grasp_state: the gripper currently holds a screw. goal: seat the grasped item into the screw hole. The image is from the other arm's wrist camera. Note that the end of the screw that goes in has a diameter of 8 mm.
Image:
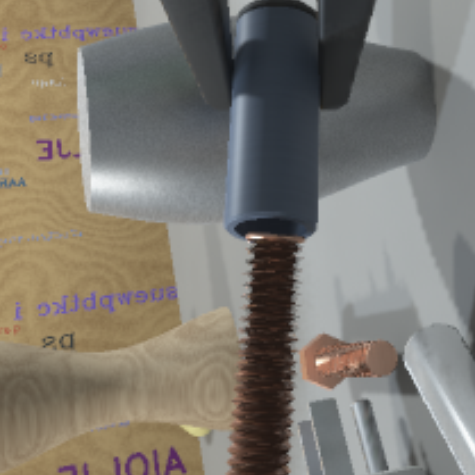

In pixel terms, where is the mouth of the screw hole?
(270, 230)
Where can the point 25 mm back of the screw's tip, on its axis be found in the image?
(260, 443)
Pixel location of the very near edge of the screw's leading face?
(275, 233)
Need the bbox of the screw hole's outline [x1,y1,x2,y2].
[234, 218, 306, 241]
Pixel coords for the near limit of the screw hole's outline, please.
(270, 218)
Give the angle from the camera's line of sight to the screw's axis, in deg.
87.2°
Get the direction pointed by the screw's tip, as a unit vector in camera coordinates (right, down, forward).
[0.06, -0.97, 0.23]
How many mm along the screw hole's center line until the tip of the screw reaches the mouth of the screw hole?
1 mm
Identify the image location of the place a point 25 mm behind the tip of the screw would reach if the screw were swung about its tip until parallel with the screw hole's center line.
(268, 445)
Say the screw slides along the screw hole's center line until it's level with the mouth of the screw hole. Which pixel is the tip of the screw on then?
(276, 227)
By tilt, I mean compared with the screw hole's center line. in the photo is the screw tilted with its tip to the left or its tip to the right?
right
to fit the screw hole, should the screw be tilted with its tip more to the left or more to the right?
left
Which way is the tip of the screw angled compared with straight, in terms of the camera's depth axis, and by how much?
Toward the camera, 15.5°
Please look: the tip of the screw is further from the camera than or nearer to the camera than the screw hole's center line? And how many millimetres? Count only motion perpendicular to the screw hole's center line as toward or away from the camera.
nearer, 1 mm
